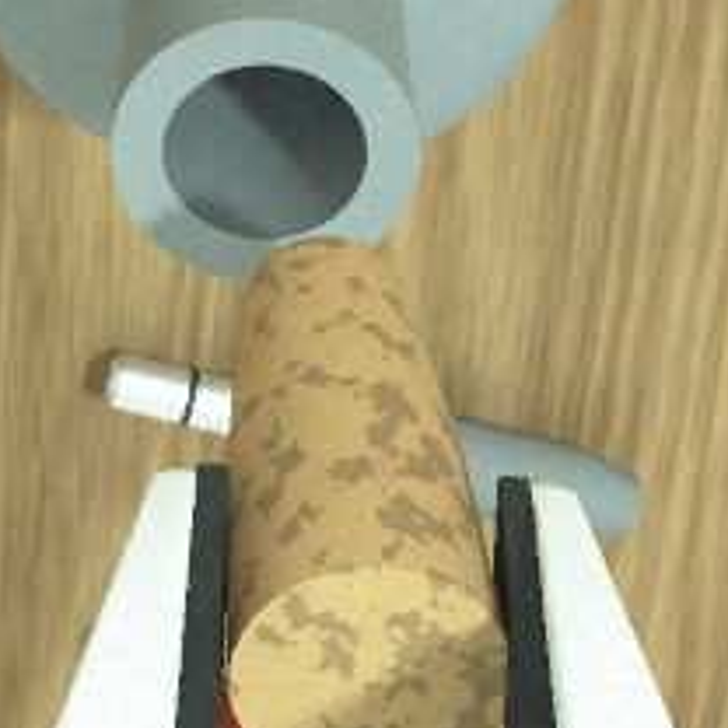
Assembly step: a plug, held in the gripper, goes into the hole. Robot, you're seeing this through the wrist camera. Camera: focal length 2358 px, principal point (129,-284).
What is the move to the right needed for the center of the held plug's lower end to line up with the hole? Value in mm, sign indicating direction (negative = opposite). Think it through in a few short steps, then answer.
Tip at (323,304), hole at (264,153)
Gap along the axis ≈ 14.5 mm
Pushed straight in, it lands at (317,172)
Its miss has a component of 52.6 px to the right
Scale that way ≈ 15.0 px/mm
Offset = 52.6 / 15.0 = 3.5 mm
So: -3.5
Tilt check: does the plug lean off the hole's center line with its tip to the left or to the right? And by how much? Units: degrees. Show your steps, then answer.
Tip at (323,304)
30 mm back along its center line: (369,672)
If it were straight, that would be at (339,676)
The difference has a component of 29.9 px to the right
At about 20.3 px/mm, that's 29.9 / 20.3 = 1.5 mm
Its tail end leans asin(1.5 / 30) = 3° that way, so its tip points to the left
So: 3° left
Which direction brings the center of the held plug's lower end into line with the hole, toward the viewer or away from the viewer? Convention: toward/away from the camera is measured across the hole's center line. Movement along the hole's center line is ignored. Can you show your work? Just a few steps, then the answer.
Tip at (323,304), hole at (264,153)
Gap along the axis ≈ 14.5 mm
Pushed straight in, it lands at (317,172)
Its miss has a component of 19.5 px away from the viewer
Scale that way ≈ 12.75 px/mm
Offset = 19.5 / 12.75 = 1.5 mm
So: toward
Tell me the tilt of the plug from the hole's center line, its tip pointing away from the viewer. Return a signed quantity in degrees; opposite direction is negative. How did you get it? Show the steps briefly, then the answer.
If it were straight, the plug would be seen about 36° from end-on
It's seen about 36° from end-on
Its tail end leans 36 - 36 = 0°
So: 0
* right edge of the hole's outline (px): (367,152)
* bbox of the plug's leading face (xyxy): [241, 236, 405, 372]
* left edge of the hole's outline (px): (162,155)
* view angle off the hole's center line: 33°
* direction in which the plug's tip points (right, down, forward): [0.00, -0.37, 0.93]
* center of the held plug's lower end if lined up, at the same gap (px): (265,284)
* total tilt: 3°
